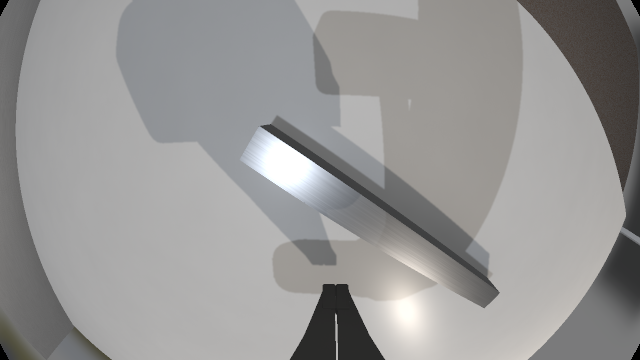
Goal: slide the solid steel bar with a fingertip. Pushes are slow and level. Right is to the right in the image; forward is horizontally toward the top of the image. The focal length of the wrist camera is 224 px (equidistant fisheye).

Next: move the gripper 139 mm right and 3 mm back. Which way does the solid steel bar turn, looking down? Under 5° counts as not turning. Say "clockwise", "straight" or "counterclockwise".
counterclockwise
